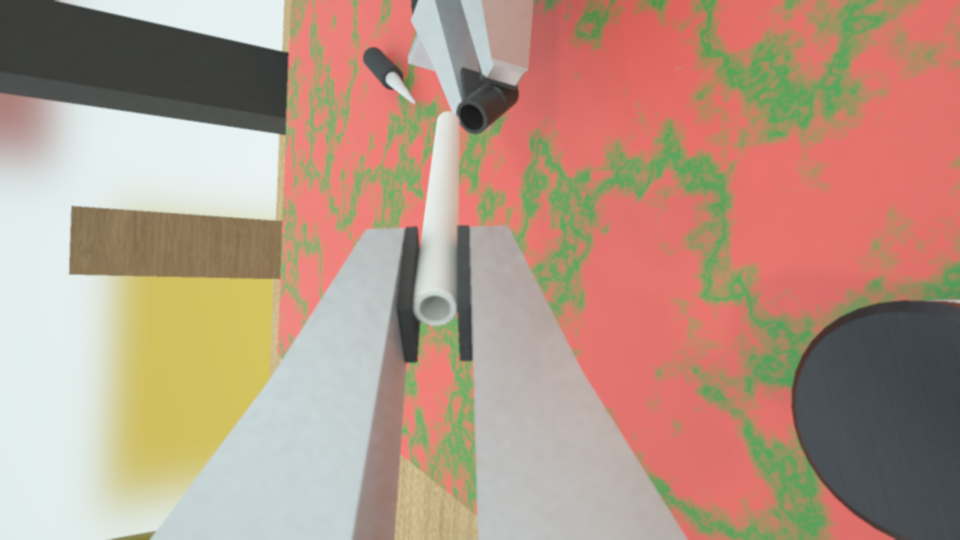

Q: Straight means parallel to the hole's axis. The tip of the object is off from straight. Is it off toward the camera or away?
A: away

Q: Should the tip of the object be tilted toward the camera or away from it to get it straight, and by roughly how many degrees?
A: Toward the camera, 32°

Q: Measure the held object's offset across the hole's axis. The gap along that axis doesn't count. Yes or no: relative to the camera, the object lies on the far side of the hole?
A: No

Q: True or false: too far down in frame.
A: False

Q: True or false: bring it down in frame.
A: True

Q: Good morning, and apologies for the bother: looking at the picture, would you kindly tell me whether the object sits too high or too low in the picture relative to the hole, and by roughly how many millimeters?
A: Too high, by 3 mm
